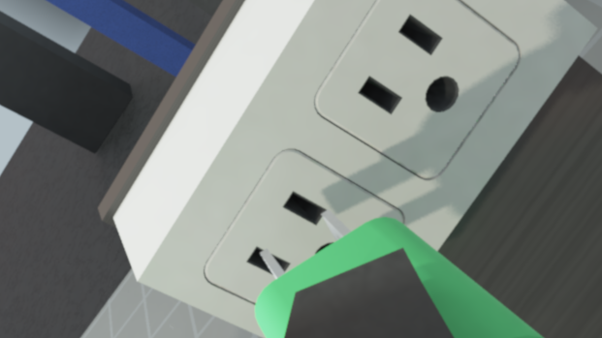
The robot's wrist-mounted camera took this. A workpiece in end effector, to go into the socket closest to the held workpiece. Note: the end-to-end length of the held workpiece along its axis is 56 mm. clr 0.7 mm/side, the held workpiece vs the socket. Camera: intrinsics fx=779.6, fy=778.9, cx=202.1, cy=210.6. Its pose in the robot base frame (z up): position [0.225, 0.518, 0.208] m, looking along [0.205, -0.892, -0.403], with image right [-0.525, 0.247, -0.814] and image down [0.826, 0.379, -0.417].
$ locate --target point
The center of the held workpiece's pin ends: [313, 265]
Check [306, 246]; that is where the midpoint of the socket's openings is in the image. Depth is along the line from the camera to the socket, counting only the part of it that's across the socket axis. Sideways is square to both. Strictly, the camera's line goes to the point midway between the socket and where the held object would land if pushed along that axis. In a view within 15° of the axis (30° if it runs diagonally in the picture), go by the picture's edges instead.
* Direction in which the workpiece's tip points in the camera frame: [-0.21, -0.35, 0.91]
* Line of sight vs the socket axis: 34°
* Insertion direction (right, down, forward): [-0.25, -0.38, 0.89]
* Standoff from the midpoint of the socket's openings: 11.4 mm
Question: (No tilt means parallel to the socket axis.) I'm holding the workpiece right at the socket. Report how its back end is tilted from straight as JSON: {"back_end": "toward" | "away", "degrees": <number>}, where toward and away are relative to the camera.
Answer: {"back_end": "toward", "degrees": 3}
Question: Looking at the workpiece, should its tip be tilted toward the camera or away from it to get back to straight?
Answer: toward
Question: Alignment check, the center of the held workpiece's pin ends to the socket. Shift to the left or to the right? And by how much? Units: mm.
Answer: 1.3 mm right
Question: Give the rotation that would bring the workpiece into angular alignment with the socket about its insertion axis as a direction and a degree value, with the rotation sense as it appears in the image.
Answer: anticlockwise 27 deg
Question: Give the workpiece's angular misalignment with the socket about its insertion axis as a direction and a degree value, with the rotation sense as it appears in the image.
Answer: clockwise 27 deg
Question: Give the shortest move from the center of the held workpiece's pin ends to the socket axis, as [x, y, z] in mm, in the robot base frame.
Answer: [-0.1, 0.0, -3.8]
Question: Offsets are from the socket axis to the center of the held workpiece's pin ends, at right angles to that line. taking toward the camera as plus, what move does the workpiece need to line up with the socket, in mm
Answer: -3.6 mm
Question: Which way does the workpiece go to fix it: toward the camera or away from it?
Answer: Away from the camera, 3.6 mm.
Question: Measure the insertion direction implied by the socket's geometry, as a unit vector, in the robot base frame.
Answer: [0.00, -1.00, 0.00]
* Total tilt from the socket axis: 3°
